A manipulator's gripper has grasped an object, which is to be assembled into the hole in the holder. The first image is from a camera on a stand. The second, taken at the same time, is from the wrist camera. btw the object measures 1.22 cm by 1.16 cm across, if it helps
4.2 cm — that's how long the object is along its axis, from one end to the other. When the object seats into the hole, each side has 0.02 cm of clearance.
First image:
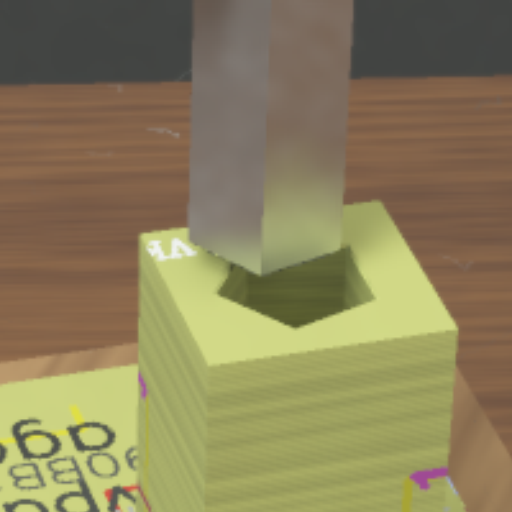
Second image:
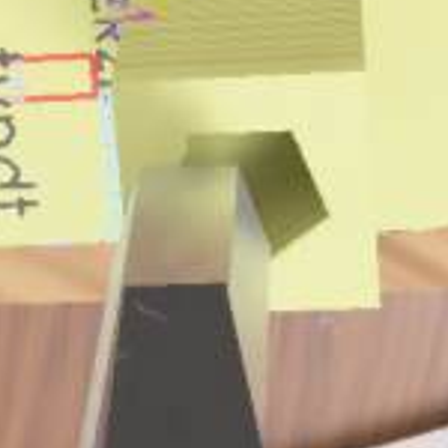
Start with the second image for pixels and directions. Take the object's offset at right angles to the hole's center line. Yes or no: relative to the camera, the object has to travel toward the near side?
Yes

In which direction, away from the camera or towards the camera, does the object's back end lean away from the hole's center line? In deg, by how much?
0°

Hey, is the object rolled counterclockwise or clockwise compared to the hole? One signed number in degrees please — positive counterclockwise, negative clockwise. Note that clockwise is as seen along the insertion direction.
-2

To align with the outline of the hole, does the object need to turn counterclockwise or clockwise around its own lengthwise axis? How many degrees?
2° counterclockwise

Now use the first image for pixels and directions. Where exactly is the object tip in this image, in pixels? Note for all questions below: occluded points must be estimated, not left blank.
(265, 240)

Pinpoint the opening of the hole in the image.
(296, 280)

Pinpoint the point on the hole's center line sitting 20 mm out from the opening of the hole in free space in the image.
(306, 57)

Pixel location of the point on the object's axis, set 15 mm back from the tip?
(271, 75)

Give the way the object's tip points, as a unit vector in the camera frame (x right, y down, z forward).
[-0.01, 0.74, 0.67]

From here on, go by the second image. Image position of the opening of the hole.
(246, 196)

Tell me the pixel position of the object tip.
(192, 221)

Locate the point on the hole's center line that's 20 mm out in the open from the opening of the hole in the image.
(238, 325)

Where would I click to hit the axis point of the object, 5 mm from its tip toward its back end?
(188, 251)

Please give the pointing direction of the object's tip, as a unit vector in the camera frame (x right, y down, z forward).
[0.13, -0.32, 0.94]

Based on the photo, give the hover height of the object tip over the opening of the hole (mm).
1.3

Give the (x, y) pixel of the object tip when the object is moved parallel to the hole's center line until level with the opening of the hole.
(193, 213)

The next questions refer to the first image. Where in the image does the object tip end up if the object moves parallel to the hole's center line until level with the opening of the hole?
(264, 255)

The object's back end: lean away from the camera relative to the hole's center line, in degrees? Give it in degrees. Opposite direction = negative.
0
